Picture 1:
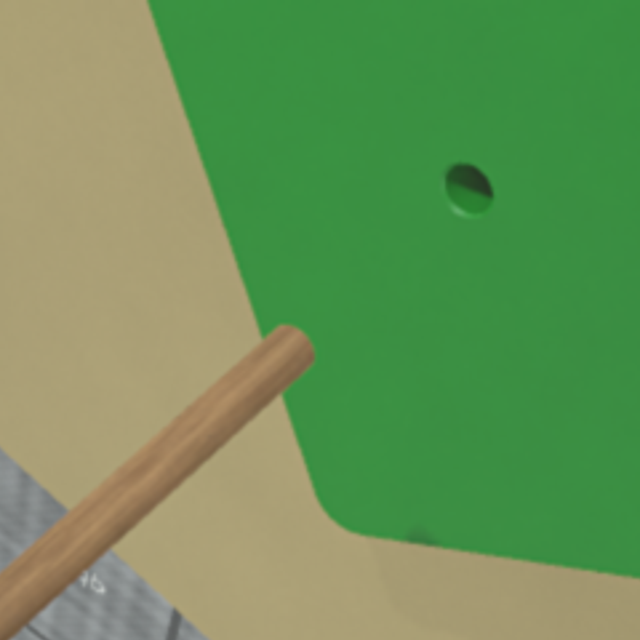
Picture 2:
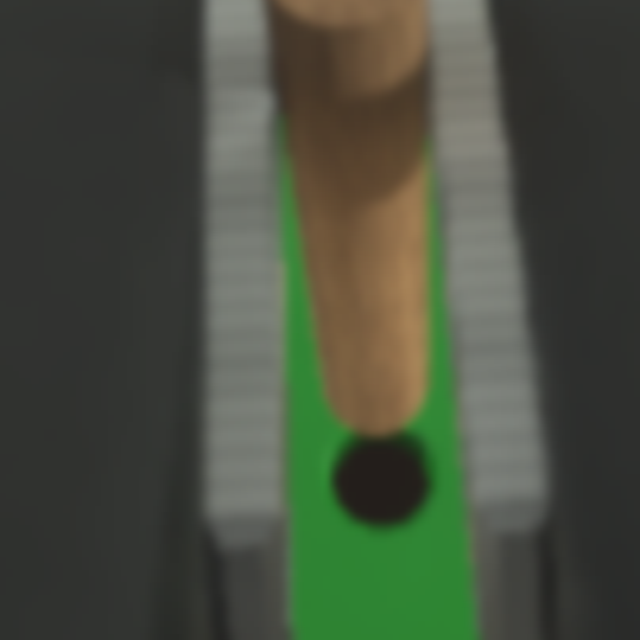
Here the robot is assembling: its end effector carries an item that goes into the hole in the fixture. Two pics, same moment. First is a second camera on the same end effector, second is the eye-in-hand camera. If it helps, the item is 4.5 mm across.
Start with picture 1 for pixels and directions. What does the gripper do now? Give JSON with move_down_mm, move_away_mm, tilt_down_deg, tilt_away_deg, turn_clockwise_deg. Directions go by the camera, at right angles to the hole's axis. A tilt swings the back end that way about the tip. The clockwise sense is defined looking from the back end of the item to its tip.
{"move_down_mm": -0.1, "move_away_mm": 0.1, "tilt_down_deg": 0, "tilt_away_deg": 0, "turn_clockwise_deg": 0}
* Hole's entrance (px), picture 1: (466, 190)
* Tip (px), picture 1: (293, 347)
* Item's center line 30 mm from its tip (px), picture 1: (70, 547)
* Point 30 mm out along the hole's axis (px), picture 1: (274, 362)
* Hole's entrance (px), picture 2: (380, 474)
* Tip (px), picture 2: (374, 381)
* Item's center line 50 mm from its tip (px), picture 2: (350, 74)
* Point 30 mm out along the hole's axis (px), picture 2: (374, 367)
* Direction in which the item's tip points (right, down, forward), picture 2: [0.05, 0.41, 0.91]
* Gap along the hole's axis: 0.0274 m
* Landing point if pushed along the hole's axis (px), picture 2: (379, 476)
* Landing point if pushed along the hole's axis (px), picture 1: (467, 191)
